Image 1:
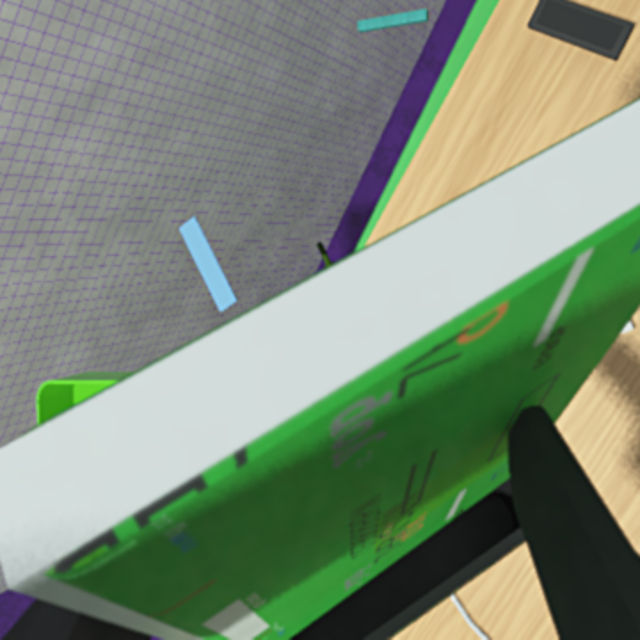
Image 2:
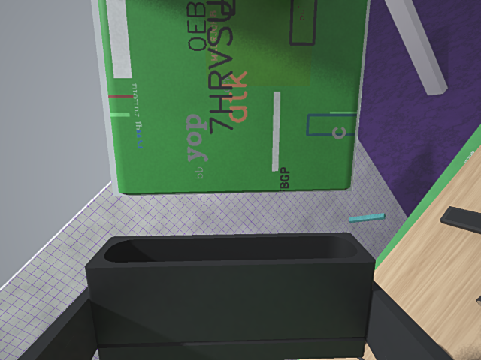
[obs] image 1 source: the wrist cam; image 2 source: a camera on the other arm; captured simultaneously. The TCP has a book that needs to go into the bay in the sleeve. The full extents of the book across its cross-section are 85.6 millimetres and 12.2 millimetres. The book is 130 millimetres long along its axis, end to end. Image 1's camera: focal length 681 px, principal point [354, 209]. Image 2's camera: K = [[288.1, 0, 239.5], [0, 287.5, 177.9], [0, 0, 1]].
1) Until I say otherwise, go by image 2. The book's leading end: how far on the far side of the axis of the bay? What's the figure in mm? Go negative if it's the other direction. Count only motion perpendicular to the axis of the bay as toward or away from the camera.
6.7
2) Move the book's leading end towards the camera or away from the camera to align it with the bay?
Towards
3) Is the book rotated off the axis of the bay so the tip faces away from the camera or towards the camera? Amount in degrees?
Towards, 1°
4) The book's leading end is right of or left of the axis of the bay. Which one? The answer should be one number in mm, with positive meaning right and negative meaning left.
1.8
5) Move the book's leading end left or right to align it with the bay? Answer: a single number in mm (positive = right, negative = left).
-1.8
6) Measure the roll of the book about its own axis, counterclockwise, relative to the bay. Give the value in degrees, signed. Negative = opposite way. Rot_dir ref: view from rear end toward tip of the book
2
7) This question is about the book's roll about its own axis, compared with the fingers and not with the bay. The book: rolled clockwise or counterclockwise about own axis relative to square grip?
Counterclockwise
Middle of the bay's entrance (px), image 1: [392, 574]
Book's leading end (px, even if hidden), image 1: [388, 533]
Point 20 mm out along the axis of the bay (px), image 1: [397, 563]
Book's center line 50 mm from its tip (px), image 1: [399, 480]
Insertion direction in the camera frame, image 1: [-0.01, 0.57, 0.82]
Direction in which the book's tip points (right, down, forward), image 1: [0.00, 0.58, 0.81]
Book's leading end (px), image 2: [236, 189]
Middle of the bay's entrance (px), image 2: [232, 248]
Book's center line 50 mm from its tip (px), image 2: [235, 43]
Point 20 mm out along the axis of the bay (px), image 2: [231, 195]
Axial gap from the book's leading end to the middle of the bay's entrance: 20.3 mm
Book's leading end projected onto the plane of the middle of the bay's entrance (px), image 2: [237, 239]
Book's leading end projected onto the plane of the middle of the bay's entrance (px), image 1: [385, 547]
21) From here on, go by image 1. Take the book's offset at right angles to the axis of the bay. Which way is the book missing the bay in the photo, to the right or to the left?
It's missing it to the left.
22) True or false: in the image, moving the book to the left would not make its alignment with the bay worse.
False
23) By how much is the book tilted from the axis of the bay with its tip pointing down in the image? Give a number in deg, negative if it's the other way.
1
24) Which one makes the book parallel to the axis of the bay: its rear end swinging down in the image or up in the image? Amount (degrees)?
Down, 1°
